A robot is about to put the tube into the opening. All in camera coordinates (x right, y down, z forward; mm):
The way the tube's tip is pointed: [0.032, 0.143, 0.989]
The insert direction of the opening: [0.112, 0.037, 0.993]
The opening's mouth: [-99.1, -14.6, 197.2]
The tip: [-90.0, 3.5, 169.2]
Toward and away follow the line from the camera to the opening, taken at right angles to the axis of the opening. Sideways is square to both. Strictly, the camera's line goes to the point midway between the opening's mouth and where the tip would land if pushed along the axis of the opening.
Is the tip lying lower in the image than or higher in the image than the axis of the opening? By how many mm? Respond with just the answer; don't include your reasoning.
18 mm lower

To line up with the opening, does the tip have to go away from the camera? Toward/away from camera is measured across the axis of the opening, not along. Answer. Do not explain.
Yes

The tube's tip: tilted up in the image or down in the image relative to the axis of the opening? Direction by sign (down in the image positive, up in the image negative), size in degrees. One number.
7

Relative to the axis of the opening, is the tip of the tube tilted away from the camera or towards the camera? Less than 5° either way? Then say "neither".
neither
